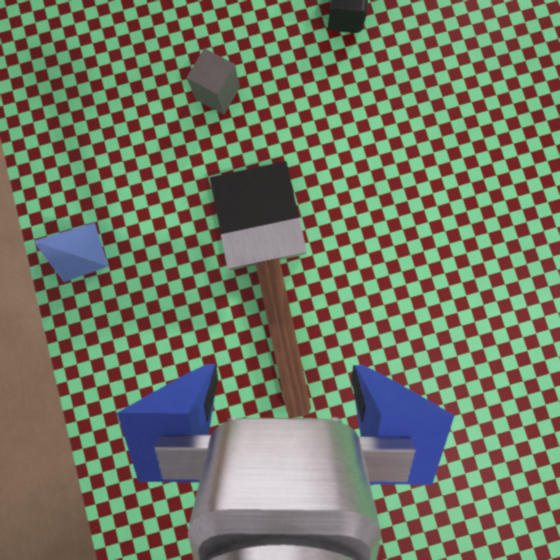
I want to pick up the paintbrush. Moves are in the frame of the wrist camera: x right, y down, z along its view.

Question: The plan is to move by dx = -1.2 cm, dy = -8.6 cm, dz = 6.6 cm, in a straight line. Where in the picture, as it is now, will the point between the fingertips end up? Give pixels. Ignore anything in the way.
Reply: [266, 223]

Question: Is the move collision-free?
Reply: Yes.
